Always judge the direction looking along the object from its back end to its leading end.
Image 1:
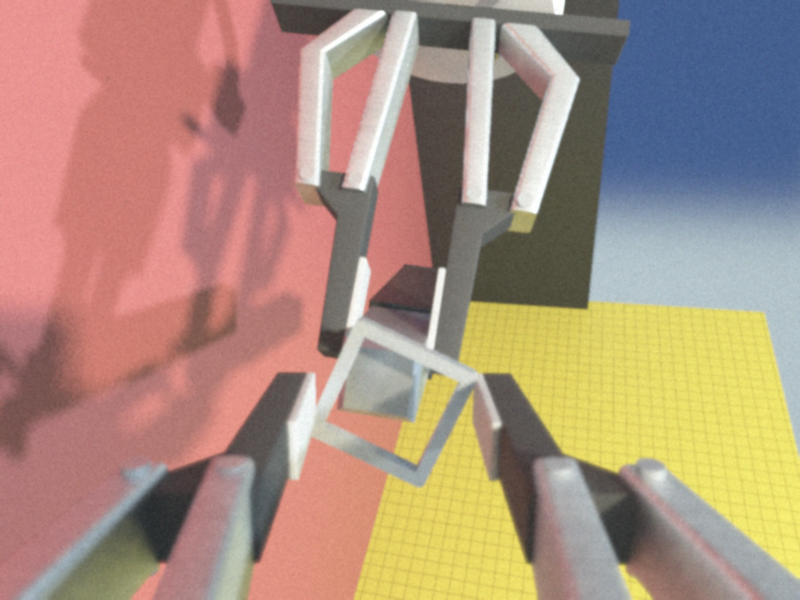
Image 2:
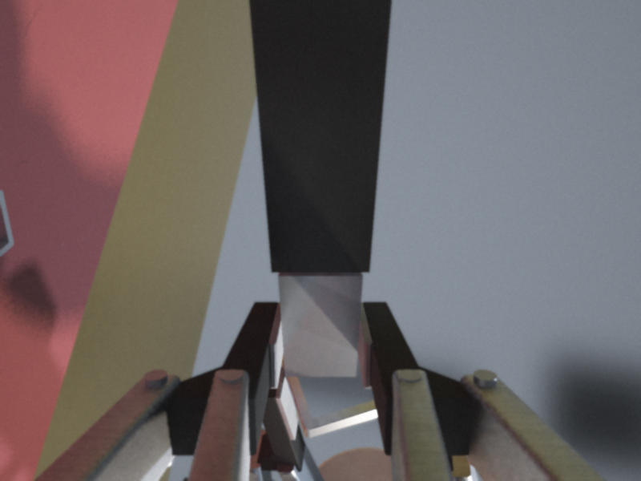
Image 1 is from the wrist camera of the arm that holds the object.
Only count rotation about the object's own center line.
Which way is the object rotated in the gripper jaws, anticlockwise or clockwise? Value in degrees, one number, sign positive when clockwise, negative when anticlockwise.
24.3

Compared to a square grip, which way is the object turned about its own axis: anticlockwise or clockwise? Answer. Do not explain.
Clockwise
